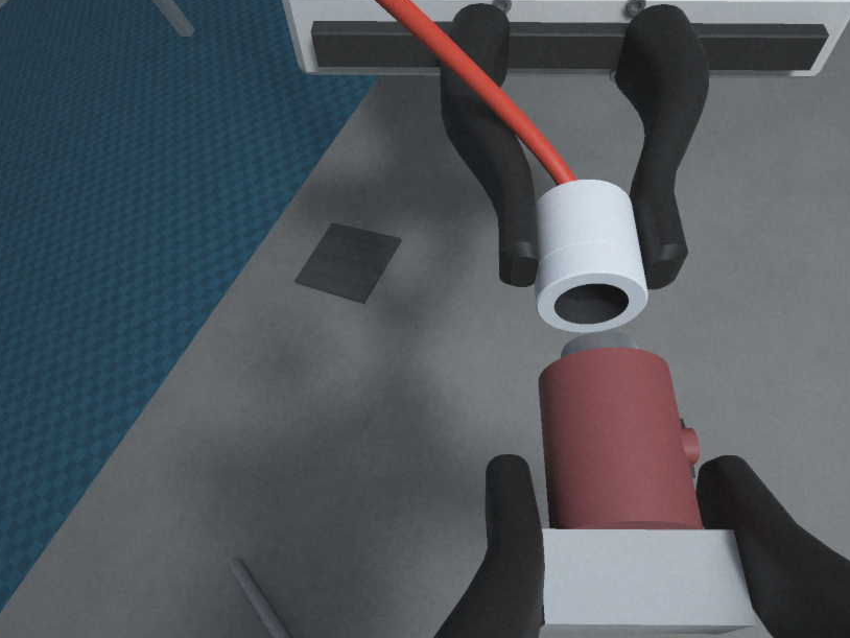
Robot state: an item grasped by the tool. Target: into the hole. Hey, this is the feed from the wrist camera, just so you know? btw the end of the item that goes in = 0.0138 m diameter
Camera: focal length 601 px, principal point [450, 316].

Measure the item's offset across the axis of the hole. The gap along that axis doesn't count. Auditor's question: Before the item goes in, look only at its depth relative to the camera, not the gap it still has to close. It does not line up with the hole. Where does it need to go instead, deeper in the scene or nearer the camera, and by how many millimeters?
Deeper in the scene, 1.9 mm
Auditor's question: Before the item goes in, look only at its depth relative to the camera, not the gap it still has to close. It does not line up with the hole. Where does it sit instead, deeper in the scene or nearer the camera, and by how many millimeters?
Nearer the camera, 1.9 mm
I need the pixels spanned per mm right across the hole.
5.2
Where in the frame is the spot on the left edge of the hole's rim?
[554, 309]
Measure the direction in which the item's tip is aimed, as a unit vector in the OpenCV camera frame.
[0.01, -0.84, 0.54]
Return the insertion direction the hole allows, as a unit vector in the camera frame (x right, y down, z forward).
[0.03, -0.84, 0.54]
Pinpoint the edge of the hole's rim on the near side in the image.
[588, 283]
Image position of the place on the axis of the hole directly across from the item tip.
[596, 354]
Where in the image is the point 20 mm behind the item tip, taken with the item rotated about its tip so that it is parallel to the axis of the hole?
[610, 454]
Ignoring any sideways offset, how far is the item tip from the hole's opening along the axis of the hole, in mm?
11.3 mm
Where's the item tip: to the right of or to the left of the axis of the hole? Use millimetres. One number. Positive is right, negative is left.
+0.3
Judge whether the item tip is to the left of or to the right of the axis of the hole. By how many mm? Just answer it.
Right, 0.3 mm
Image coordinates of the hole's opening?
[591, 304]
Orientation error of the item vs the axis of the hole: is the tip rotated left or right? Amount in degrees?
Left, 1.1°
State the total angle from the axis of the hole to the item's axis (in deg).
1.4°
